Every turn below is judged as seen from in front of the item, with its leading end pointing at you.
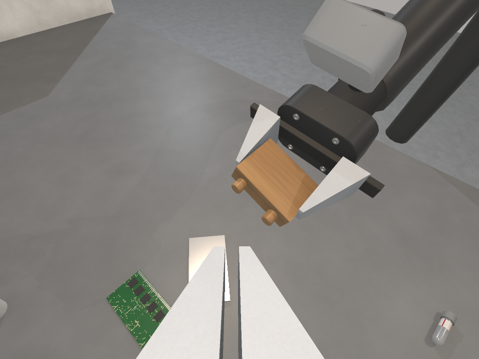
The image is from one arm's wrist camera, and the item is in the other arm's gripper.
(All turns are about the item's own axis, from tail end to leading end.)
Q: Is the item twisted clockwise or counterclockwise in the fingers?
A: clockwise
